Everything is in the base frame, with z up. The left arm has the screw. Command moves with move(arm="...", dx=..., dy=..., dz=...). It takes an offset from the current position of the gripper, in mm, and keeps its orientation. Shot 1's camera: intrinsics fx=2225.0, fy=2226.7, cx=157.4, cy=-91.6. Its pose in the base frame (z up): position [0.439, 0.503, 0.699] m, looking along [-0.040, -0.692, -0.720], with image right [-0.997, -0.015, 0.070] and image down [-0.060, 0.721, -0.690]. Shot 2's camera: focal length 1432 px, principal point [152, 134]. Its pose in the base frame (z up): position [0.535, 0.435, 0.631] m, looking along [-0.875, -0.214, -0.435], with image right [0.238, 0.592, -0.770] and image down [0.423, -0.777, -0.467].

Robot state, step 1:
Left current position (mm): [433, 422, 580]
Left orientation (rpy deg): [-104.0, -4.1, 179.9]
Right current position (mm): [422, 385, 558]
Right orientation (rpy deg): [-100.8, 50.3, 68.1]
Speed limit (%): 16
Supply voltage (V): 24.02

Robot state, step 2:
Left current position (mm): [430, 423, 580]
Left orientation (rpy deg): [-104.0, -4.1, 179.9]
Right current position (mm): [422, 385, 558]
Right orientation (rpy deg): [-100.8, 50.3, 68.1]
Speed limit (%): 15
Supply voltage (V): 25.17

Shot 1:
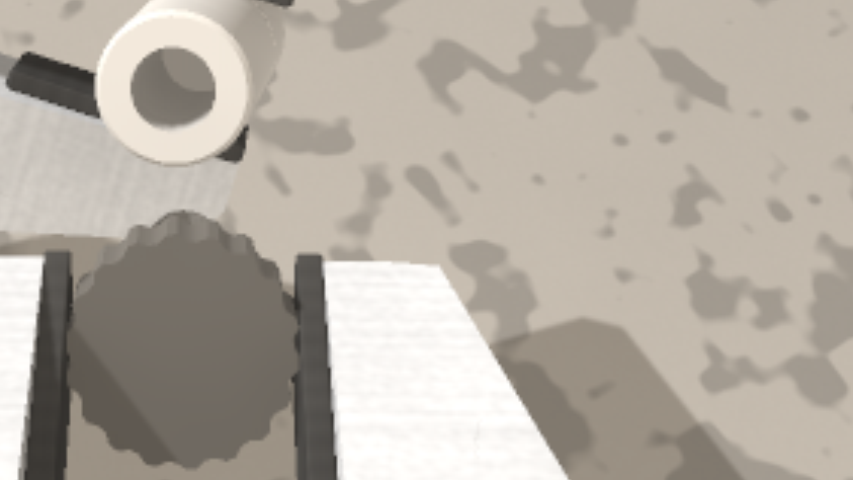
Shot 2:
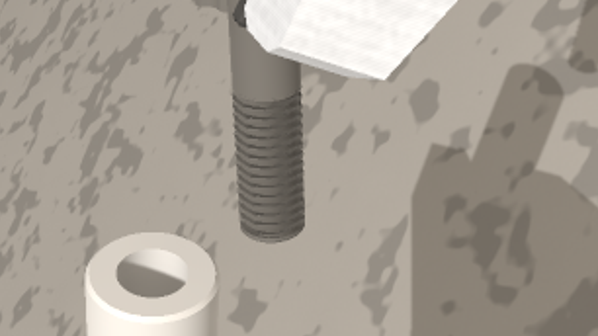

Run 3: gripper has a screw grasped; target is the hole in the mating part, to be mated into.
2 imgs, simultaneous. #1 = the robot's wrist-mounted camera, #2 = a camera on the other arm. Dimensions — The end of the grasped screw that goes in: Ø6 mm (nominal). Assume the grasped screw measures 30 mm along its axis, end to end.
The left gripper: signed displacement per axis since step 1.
[-3, 1, 0]
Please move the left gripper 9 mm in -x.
move(arm="left", dx=-9, dy=0, dz=0)
